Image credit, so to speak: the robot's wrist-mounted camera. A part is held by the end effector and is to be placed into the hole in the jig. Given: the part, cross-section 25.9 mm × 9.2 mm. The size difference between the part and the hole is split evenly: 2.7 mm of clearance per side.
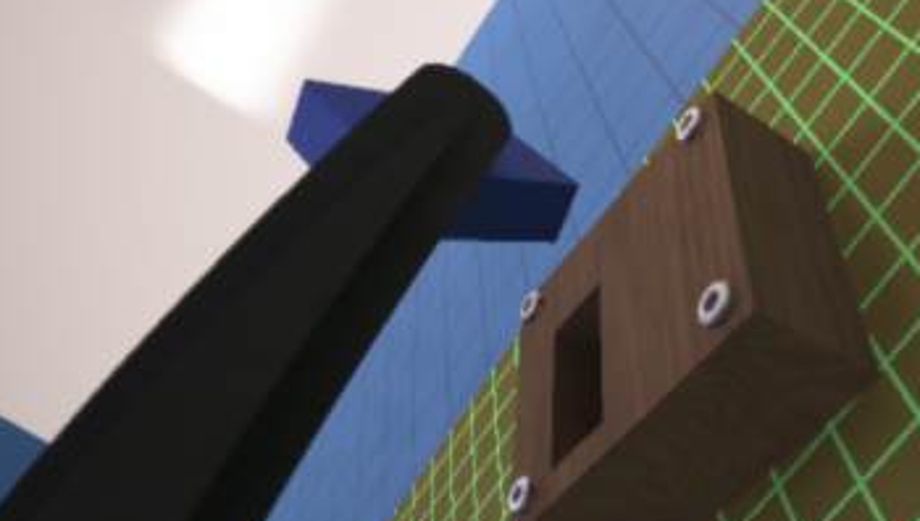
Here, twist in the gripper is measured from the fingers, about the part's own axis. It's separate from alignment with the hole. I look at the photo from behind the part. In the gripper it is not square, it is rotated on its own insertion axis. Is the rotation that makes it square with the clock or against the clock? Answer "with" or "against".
with
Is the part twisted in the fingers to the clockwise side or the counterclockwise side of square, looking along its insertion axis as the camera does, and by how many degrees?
the counterclockwise side, 21 degrees
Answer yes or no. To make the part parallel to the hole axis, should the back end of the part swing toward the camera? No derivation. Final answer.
No
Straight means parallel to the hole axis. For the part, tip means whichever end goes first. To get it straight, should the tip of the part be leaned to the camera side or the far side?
Lean it 29° to the camera side.
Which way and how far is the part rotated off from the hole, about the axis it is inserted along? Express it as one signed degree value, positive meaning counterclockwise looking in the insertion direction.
+20°
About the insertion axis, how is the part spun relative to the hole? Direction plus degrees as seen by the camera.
CCW 20°
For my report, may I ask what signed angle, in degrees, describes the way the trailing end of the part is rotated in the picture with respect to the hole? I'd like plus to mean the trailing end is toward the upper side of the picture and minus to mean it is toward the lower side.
-20°
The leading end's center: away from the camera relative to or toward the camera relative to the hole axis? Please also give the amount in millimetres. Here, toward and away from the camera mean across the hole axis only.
7 mm toward
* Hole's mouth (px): (576, 372)
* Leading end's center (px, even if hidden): (516, 171)
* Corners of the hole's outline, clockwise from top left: (600, 281), (603, 421), (550, 472), (554, 332)
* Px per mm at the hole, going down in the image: 6.1
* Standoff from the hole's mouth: 26 mm
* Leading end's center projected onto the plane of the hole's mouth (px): (656, 250)
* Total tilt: 35°
